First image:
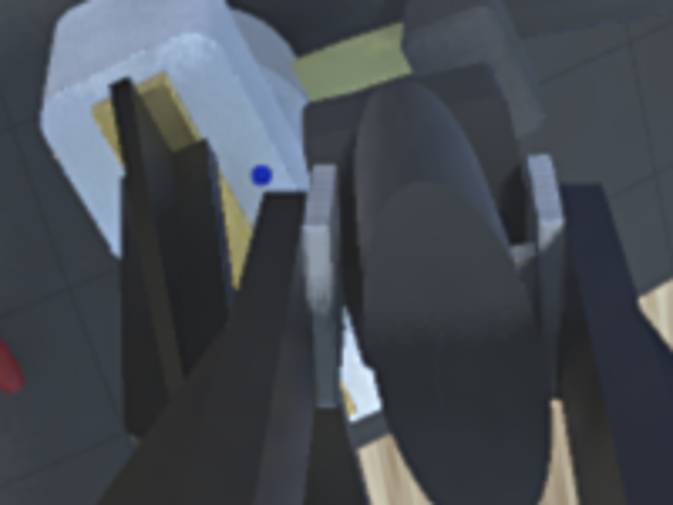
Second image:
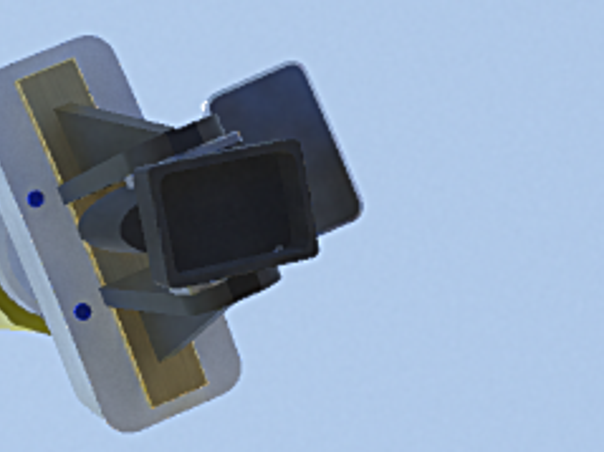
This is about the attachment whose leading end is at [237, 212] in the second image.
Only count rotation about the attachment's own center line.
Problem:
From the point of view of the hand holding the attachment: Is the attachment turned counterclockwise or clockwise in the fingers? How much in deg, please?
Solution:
Counterclockwise, 10 degrees
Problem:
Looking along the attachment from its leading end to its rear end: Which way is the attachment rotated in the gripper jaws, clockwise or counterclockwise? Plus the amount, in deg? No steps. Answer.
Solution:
Clockwise, 10 degrees
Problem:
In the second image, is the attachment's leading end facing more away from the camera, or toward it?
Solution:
Toward
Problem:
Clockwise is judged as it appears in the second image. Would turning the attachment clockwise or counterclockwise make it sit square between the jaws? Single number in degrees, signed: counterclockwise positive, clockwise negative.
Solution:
+10
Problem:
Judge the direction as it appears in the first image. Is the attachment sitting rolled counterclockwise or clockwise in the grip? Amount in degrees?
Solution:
Counterclockwise, 10 degrees
